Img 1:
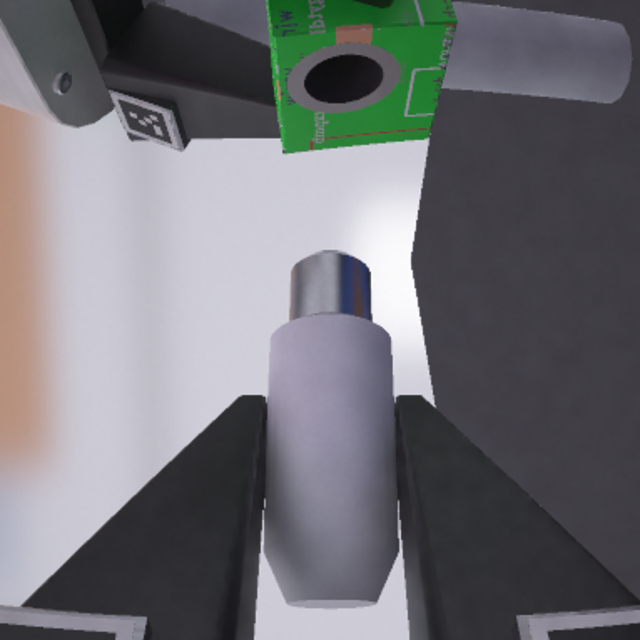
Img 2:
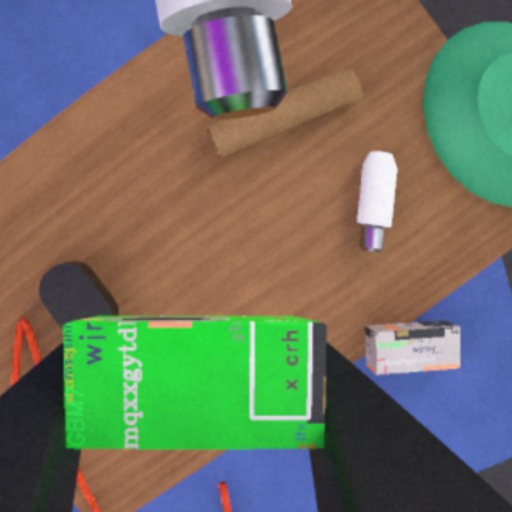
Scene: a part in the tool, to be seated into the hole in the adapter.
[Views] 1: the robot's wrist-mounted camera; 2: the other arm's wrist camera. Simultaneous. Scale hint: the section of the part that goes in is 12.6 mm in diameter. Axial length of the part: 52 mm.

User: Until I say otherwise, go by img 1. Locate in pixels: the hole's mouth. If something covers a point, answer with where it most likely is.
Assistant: (343, 79)

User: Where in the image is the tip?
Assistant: (330, 265)

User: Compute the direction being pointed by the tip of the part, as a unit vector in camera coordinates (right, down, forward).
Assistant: [-0.01, -0.92, 0.39]

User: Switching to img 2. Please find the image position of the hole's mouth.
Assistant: (165, 319)

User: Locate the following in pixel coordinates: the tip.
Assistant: (244, 113)

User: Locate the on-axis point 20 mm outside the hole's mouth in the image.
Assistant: (165, 179)

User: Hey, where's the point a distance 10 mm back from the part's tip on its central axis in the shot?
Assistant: (231, 43)

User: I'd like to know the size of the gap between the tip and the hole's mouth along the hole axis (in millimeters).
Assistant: 28.2

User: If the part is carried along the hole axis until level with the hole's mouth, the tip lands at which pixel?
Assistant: (245, 320)

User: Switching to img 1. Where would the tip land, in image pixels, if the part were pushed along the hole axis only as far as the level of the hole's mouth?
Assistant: (307, 121)

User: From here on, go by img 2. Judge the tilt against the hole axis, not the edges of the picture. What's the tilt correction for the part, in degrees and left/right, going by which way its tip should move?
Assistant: 10° left

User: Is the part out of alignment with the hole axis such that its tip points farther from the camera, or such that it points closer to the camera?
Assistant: farther

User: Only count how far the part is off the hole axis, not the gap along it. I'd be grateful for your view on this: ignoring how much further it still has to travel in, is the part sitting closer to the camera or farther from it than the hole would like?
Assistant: closer
